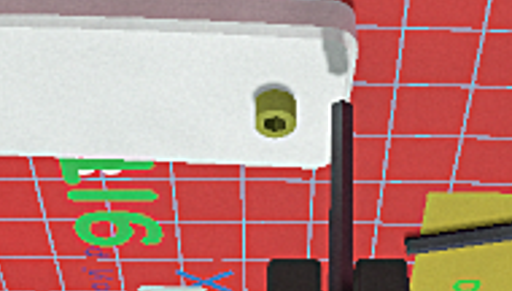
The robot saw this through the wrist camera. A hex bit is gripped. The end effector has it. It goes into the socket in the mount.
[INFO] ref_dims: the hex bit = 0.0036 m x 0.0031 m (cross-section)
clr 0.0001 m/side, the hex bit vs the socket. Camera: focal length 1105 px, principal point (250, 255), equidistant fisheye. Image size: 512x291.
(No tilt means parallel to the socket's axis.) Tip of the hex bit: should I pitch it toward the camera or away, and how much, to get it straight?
Toward, 11°
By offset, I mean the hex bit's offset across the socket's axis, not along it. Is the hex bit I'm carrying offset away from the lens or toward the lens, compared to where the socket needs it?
It's offset toward the lens.
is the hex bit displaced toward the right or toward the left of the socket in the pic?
toward the right
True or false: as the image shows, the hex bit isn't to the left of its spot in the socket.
True
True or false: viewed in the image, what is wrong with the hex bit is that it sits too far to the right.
True
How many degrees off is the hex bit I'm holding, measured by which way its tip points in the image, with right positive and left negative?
2°
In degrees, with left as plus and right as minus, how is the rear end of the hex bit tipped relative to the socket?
+2°
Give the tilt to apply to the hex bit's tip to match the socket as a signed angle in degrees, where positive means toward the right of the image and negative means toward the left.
-2°
